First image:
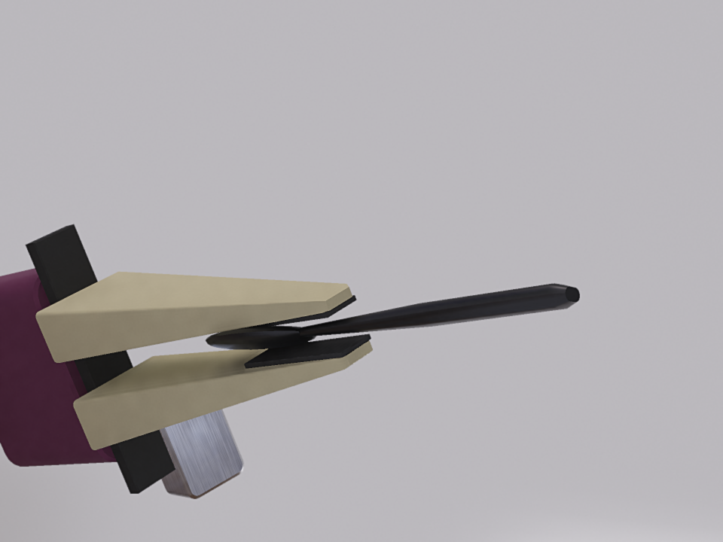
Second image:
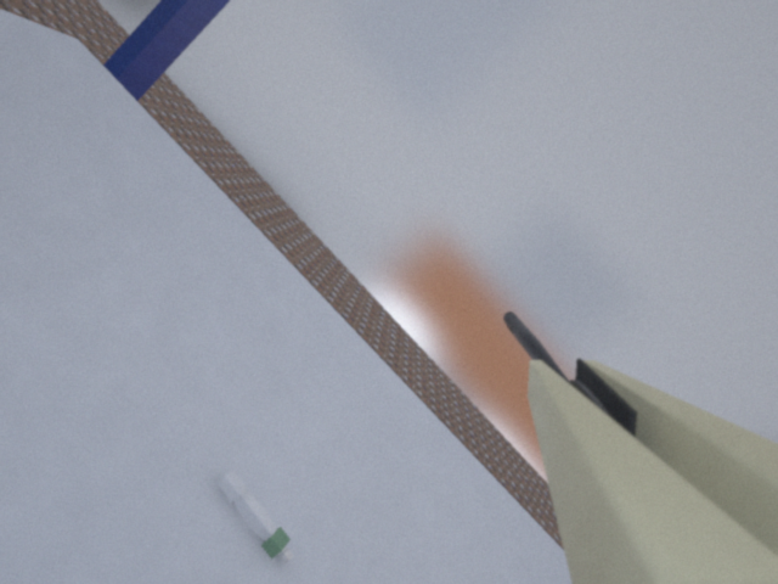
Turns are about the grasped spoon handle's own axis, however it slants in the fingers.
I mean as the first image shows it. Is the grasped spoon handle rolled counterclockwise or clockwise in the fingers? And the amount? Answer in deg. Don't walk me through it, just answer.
28° clockwise
